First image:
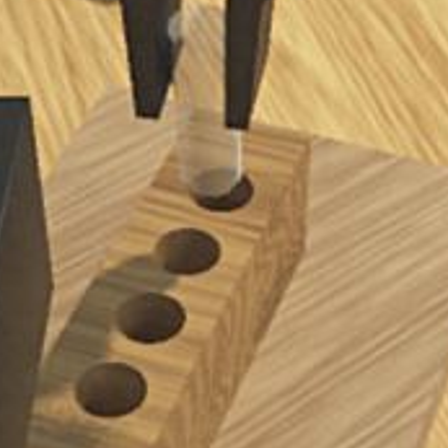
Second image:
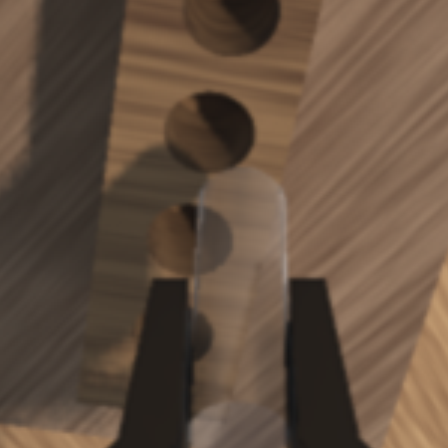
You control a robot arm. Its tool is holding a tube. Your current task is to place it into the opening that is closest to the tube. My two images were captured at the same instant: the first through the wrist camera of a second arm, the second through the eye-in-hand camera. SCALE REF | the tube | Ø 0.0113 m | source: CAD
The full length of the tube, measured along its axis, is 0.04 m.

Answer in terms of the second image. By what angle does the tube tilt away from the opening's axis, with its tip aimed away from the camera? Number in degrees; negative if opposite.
-9

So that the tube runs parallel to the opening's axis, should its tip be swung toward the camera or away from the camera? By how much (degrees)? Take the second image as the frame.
9° away

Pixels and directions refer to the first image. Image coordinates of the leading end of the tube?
(211, 174)

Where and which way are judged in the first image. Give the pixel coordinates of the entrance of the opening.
(187, 251)

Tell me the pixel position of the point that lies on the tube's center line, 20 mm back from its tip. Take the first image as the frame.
(206, 104)

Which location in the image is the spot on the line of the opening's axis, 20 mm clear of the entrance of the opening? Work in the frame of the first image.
(185, 175)

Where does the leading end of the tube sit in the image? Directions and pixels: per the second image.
(241, 197)

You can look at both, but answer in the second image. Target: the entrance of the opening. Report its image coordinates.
(209, 133)

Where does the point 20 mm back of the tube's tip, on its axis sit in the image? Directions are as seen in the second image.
(240, 306)

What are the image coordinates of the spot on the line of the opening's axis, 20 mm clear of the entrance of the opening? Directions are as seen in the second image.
(206, 207)

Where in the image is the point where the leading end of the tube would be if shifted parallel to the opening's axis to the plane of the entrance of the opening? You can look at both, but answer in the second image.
(241, 124)

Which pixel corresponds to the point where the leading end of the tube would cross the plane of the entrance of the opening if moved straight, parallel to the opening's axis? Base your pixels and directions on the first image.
(212, 249)

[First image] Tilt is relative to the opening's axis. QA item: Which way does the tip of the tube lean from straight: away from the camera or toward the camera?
The tip leans 9° away from the camera.

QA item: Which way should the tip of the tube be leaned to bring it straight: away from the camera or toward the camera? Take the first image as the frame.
The tip should be leaned 9° toward the camera.
